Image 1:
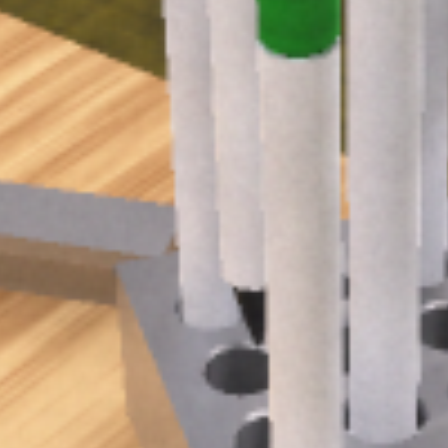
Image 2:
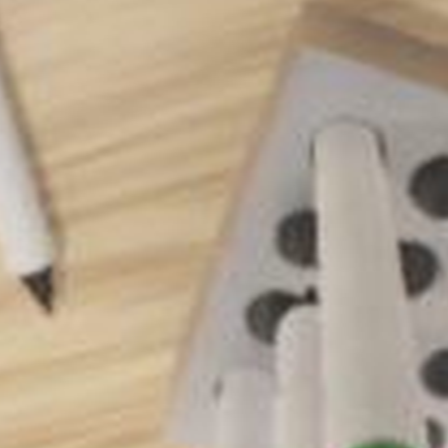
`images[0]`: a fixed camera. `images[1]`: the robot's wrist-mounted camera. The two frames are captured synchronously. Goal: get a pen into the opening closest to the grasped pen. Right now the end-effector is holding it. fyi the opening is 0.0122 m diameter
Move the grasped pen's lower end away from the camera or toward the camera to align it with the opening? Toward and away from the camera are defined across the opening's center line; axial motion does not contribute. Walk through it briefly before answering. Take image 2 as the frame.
Image 2: leading end at [310, 286], opening at [310, 241]
Image 1: leading end at [257, 344], opening at [242, 368]
Let g be the gap along the axis, d the offset away from image 2's camera, and s the offset to the right in image 2
s ≈ -0.2 mm
In image 2 it looks 7.7 mm out along the axis: 0.47 g + 0.88 d = 7.7
In image 1 it looks 3.5 mm out along the axis: 0.77 g - 0.52 d + 0.37 s = 3.5
Solving: g = 7.8 mm, d = 4.6 mm
=> Toward
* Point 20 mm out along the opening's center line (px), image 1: [238, 267]
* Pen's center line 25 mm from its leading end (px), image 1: [253, 214]
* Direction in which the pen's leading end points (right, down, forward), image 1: [0.04, 0.81, 0.58]
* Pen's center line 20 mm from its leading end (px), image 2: [312, 351]
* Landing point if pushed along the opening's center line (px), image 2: [310, 264]
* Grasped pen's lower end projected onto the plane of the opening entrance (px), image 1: [259, 383]
